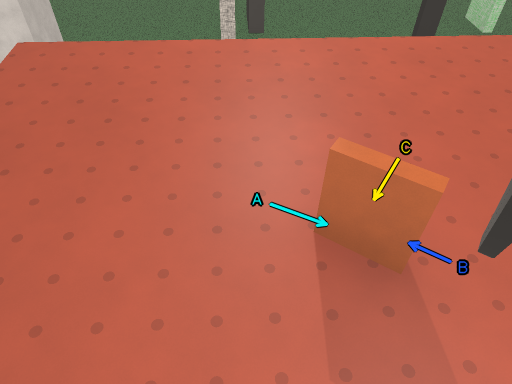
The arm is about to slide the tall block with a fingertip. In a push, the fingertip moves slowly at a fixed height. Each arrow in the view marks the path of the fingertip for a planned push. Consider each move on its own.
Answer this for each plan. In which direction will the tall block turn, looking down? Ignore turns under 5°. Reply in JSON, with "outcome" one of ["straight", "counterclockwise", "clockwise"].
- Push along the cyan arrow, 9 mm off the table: {"outcome": "straight"}
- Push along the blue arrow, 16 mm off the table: {"outcome": "straight"}
